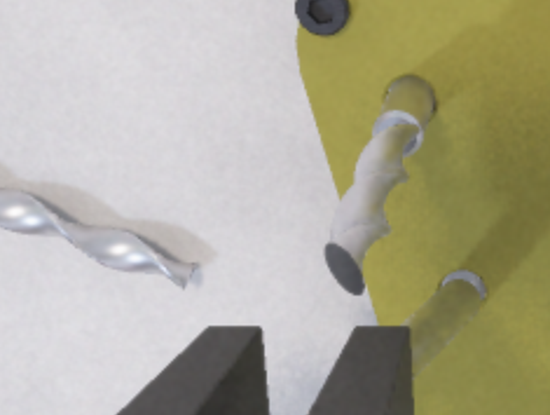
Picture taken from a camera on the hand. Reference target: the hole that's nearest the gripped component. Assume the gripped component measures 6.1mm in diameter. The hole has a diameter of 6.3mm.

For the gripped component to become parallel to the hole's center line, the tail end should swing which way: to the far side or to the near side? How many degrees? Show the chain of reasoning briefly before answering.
Leading end at [461, 298]
10 mm back along its center line: [436, 323]
If it were straight, that would be at [455, 331]
The difference has a component of 2.9 px to the near side
At about 6.66 px/mm, that's 2.9 / 6.66 = 0.4 mm
Its tail end leans asin(0.4 / 10) = 2° that way, so its leading end points to the far side
=> Far side, 2 deg

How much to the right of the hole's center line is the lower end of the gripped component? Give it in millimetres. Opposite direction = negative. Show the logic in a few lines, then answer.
Leading end at [461, 298], hole at [462, 292]
Gap along the axis ≈ 1.8 mm
Pushed straight in, it lands at [463, 292]
Its miss has a component of 0.1 px right
Scale that way ≈ 7.14 px/mm
Offset = 0.1 / 7.14 = 0.0 mm
=> 0.0
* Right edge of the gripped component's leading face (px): [478, 303]
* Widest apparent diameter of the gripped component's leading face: 35 px
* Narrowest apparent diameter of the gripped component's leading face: 30 px
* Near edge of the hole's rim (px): [466, 272]
